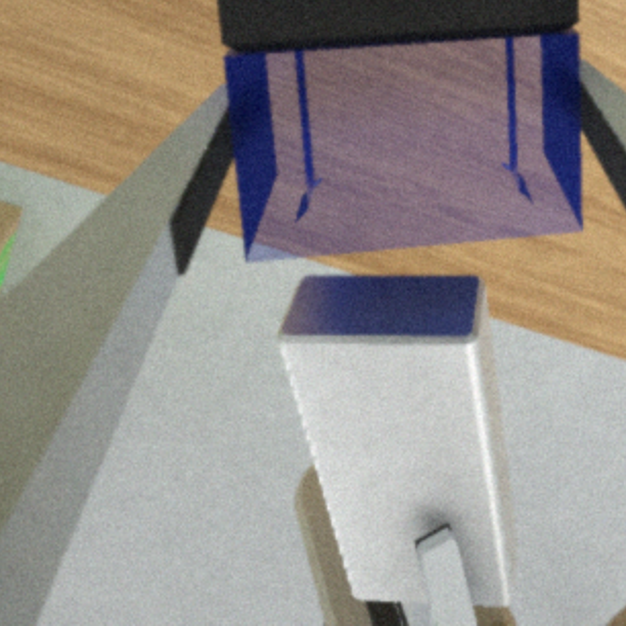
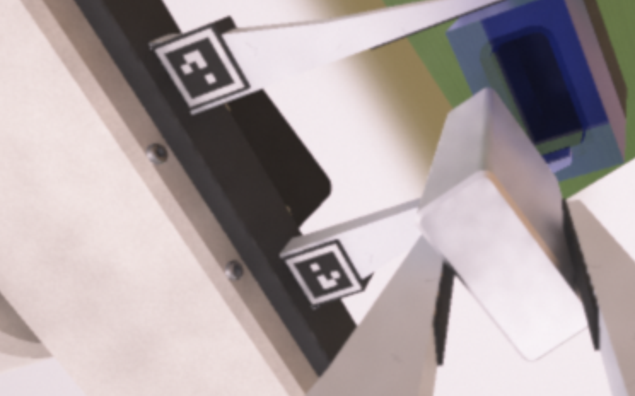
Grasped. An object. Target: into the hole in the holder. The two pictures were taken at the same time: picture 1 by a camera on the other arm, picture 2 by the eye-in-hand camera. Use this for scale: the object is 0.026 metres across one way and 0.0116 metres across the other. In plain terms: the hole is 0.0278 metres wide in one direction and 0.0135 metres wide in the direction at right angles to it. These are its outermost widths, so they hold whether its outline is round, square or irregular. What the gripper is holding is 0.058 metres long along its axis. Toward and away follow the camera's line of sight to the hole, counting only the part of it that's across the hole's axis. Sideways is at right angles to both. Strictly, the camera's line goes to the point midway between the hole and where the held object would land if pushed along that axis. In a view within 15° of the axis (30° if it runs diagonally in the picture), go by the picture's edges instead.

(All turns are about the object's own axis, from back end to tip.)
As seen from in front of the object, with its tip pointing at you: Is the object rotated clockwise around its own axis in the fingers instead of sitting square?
yes
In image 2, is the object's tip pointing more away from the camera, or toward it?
away
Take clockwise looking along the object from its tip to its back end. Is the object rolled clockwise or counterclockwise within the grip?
clockwise
